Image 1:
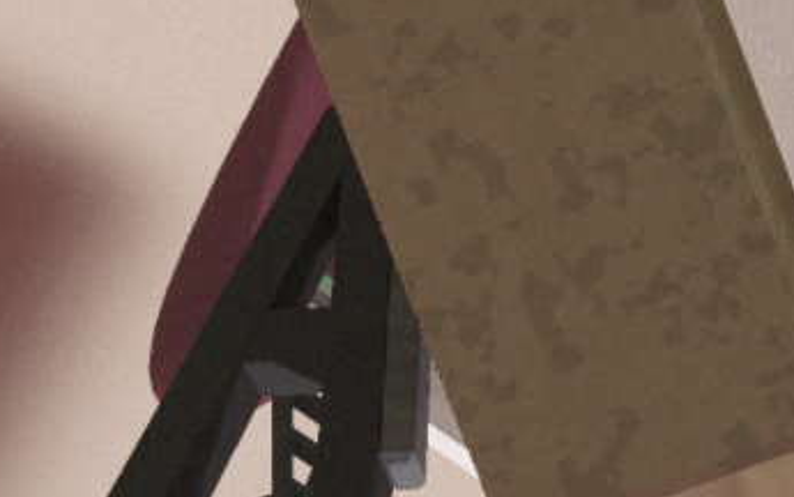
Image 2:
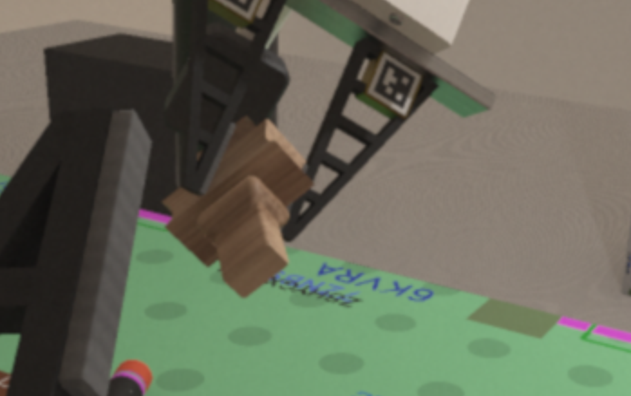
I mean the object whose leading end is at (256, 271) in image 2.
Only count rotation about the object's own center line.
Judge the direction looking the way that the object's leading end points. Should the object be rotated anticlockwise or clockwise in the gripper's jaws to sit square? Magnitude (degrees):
18.2° clockwise
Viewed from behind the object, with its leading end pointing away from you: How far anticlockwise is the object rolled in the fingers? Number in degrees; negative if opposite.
18.2
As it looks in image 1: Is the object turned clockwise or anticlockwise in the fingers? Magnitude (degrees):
18.2° anticlockwise
